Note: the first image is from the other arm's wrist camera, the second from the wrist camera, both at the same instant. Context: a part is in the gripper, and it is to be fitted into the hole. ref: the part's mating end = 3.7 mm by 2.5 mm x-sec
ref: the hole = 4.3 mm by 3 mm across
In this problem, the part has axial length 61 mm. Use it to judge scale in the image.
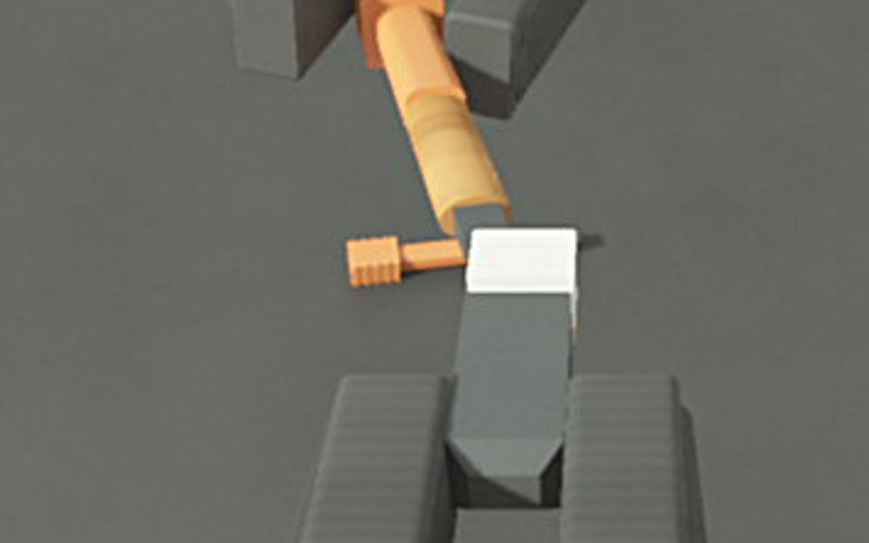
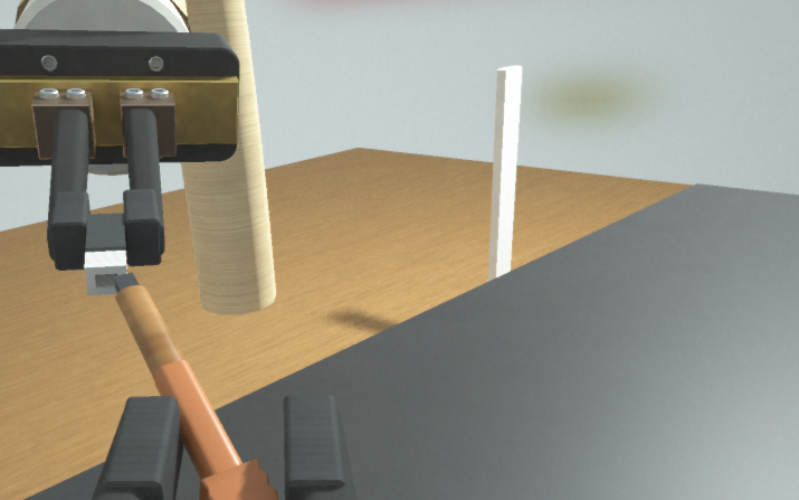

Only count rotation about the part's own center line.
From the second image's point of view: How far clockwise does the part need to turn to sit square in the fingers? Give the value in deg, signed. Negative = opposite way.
-8
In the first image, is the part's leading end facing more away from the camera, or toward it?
toward
